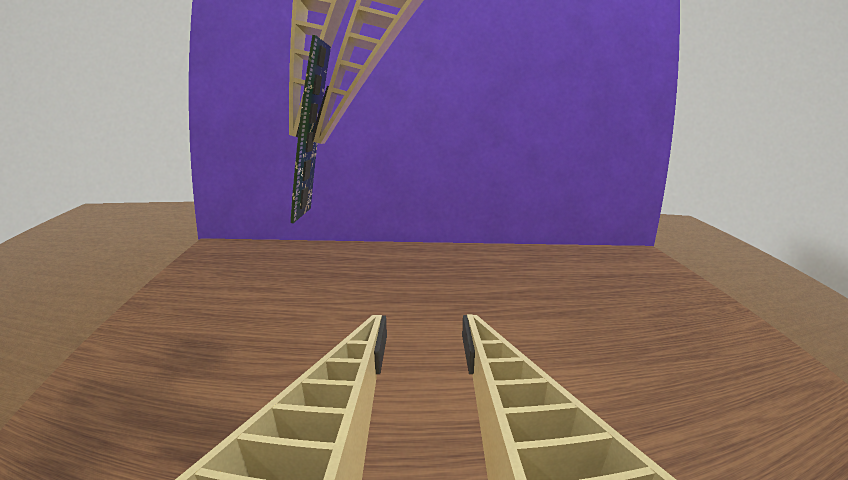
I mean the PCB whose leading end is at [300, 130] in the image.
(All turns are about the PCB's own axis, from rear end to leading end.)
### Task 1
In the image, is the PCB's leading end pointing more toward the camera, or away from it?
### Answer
Toward
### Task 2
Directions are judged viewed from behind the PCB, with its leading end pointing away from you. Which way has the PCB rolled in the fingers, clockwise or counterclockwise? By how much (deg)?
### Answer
8.8° clockwise
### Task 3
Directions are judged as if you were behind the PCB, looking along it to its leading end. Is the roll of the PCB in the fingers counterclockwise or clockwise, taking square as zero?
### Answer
Clockwise
